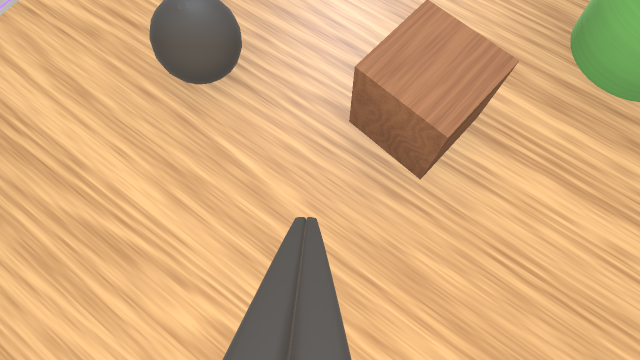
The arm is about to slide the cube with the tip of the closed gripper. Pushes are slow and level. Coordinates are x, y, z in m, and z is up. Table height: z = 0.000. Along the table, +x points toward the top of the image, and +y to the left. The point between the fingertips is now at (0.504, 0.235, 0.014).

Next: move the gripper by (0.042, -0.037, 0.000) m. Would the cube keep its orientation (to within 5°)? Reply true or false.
true

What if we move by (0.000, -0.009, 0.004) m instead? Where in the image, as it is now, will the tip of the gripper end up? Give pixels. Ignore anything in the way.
(328, 218)
